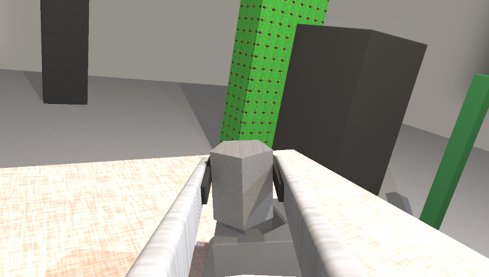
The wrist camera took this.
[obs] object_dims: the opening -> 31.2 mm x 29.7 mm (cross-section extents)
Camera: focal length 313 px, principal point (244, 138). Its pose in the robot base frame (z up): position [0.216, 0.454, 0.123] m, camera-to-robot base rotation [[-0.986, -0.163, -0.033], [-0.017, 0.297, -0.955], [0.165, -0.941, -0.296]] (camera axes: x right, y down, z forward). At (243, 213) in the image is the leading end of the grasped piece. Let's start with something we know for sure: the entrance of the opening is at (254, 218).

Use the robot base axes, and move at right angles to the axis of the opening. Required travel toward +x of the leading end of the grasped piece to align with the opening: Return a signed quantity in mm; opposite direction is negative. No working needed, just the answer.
-6

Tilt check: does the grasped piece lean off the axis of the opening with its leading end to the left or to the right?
Left

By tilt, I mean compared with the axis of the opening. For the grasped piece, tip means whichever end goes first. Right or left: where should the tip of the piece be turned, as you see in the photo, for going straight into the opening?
right

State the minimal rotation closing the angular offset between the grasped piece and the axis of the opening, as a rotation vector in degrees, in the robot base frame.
[-1, 2, 0]

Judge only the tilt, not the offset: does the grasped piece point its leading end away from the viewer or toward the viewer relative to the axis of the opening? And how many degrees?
Toward, 1°

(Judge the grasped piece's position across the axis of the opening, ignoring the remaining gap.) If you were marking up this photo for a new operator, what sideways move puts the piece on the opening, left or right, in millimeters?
Right, 6 mm

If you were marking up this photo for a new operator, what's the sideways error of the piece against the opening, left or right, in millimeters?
Left, 6 mm

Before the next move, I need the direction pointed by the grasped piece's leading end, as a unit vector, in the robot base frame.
[-0.19, 0.03, -0.98]

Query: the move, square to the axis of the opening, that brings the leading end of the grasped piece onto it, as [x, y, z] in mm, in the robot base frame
[-5.5, -0.5, 1.3]

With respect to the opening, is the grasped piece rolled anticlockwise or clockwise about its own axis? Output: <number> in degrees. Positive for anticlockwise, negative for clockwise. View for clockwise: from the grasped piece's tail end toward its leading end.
2

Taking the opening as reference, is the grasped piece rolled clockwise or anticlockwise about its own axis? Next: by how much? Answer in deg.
Anticlockwise, 2°
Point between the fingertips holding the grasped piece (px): (241, 162)
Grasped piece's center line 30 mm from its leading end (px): (241, 158)
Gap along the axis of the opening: 3 mm
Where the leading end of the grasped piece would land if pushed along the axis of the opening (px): (243, 219)
